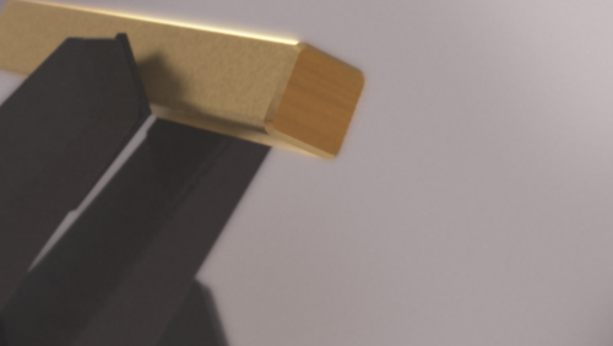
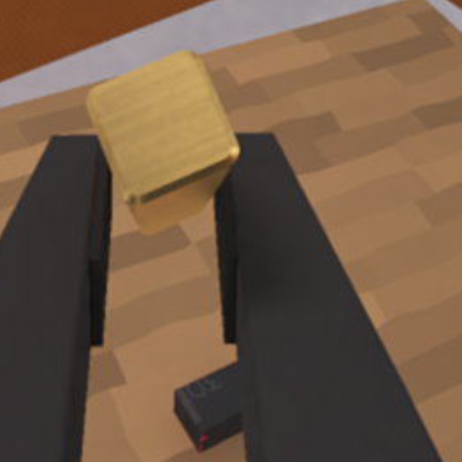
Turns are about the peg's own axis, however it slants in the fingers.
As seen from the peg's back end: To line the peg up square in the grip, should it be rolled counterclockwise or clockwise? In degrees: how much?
22° clockwise
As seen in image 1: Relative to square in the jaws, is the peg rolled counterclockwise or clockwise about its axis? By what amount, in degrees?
22° clockwise
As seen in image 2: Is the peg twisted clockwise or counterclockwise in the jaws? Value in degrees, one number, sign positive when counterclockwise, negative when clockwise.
+22
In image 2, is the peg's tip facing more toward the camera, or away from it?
away
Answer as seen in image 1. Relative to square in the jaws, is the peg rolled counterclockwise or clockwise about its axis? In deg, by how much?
22° clockwise
